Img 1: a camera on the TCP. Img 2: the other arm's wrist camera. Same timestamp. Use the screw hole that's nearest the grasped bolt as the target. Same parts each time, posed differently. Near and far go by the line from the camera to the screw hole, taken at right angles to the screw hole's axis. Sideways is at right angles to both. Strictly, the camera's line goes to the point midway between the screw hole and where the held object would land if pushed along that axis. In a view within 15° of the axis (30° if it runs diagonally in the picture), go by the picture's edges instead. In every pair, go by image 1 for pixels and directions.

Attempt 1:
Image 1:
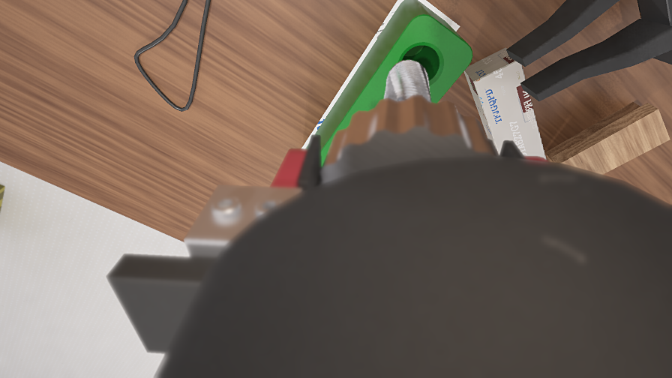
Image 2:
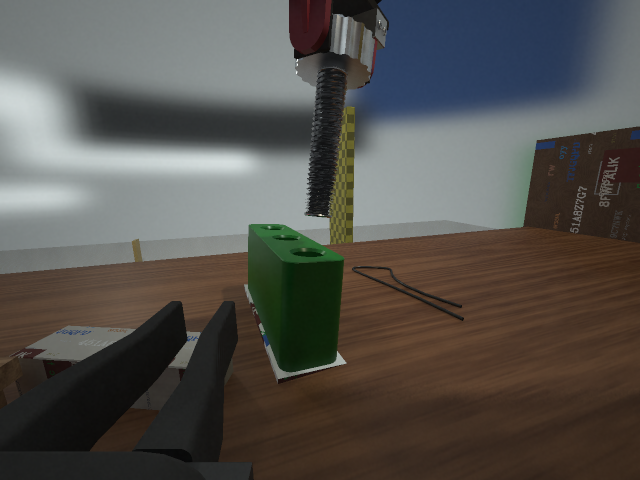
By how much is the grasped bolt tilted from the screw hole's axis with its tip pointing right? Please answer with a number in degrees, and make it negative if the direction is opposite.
4

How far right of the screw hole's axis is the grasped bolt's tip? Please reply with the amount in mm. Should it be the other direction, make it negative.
-8

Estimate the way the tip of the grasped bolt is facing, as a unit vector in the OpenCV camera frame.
[0.16, -0.56, 0.82]

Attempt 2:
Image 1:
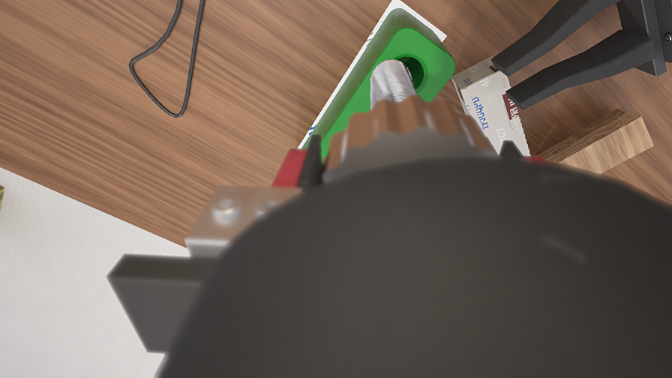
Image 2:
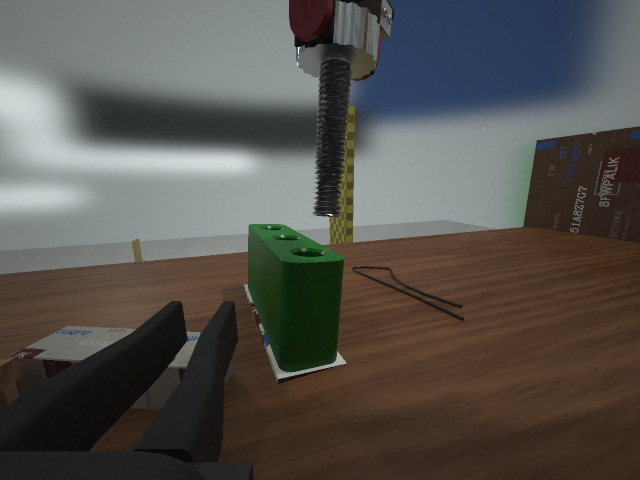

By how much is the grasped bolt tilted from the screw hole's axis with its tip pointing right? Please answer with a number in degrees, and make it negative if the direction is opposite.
0

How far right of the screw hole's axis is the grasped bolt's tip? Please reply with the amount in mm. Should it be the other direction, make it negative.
-8

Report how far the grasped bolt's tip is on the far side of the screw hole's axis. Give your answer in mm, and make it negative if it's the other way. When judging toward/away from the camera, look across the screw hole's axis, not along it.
-9

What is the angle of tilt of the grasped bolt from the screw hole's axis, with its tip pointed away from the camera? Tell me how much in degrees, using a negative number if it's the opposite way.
0

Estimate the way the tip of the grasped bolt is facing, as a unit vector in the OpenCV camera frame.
[0.07, -0.56, 0.82]

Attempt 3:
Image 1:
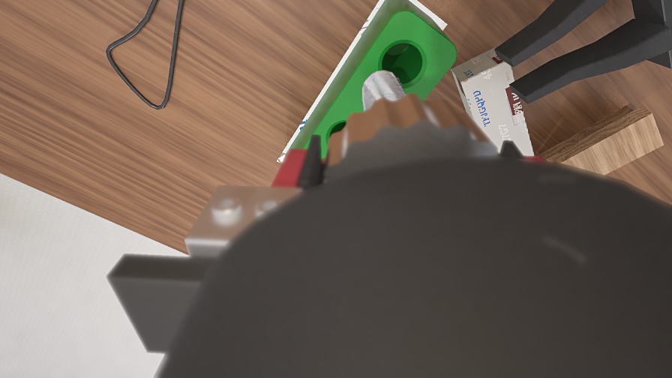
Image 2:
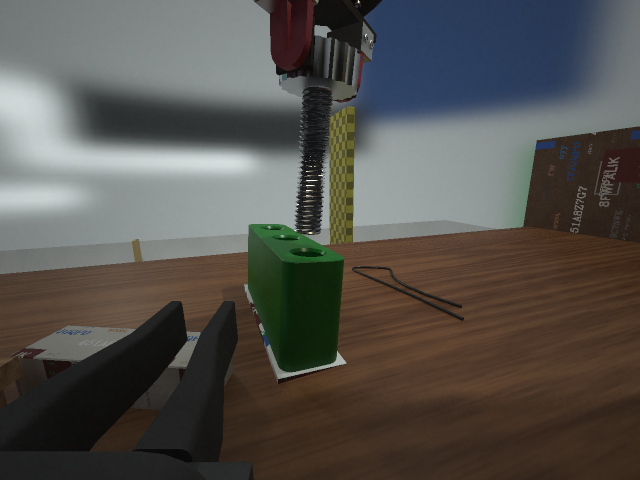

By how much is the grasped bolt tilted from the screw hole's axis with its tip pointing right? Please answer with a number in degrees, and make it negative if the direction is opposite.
-3

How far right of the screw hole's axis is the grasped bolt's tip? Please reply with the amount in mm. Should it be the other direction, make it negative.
-12

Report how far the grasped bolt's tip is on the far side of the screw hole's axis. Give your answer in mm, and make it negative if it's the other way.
6

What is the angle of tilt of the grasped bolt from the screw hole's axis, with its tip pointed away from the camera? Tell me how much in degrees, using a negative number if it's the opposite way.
3

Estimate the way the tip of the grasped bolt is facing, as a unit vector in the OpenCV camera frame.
[0.03, -0.51, 0.86]
